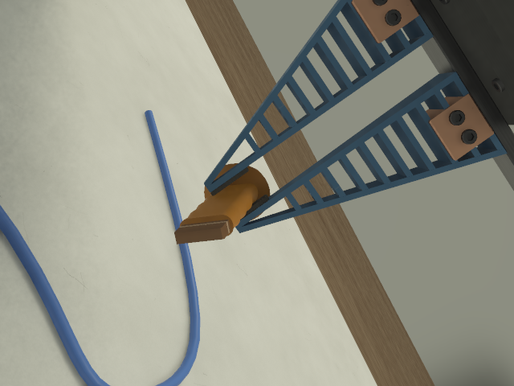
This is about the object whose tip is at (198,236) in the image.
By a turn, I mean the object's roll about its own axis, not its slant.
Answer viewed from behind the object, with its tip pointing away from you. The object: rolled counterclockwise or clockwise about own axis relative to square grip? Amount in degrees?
Counterclockwise, 24.6°

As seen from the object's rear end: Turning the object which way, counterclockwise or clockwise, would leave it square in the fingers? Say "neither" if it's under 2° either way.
Clockwise

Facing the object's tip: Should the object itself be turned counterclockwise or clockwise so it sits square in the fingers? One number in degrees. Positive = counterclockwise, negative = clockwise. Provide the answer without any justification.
24.6
